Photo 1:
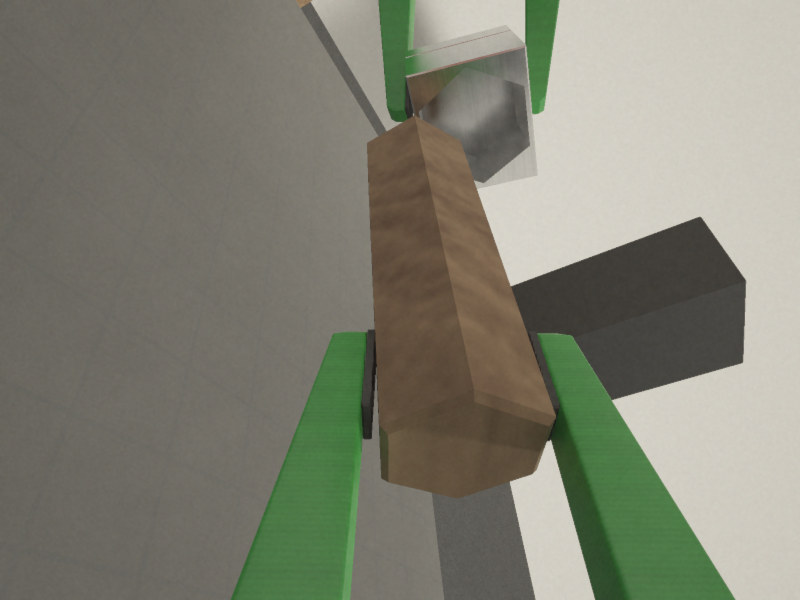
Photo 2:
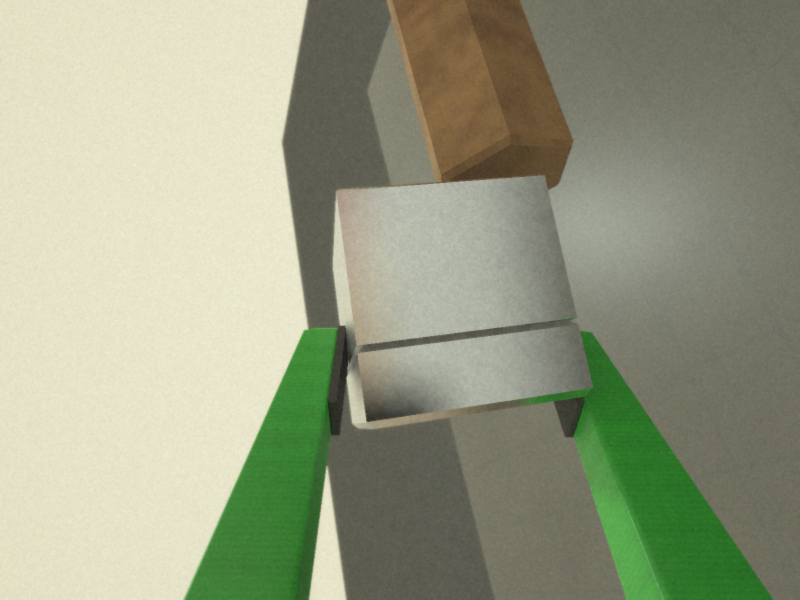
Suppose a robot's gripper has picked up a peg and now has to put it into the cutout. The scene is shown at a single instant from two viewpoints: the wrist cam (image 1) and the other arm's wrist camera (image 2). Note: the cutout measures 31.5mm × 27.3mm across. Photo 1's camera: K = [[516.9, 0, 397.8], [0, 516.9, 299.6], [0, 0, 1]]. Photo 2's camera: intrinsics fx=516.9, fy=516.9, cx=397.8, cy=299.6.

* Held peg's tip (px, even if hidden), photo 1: (412, 164)
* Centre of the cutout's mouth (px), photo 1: (475, 129)
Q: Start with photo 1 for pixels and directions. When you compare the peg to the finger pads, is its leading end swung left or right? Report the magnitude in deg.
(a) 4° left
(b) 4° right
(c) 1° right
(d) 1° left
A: a
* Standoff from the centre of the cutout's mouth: 7.9 mm
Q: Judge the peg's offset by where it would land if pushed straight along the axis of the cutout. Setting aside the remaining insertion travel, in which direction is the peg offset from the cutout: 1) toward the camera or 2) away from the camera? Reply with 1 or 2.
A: 2
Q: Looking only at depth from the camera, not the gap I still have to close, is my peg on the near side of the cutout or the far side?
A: It's on the far side.
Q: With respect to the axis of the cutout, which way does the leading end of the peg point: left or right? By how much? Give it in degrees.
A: 3° left
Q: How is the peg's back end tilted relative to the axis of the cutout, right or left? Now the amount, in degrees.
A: 3° right
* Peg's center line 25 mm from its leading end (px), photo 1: (422, 217)
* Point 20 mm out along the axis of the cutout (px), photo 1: (484, 156)
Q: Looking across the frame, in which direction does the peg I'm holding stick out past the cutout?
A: To the left.
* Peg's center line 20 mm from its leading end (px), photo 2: (477, 97)
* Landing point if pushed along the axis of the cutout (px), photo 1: (412, 153)
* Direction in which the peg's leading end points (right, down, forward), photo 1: [-0.06, -0.67, 0.74]
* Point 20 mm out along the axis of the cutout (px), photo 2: (404, 122)
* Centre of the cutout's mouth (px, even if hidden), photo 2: (421, 226)
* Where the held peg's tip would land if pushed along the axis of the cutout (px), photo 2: (513, 223)
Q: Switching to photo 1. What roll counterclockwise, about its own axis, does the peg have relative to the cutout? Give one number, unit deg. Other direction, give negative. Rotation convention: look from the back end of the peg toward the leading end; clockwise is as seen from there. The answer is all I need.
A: -14
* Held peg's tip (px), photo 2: (505, 183)
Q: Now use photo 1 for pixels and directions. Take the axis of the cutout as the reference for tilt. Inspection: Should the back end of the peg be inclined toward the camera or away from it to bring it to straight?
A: The back end should be inclined 7° toward the camera.
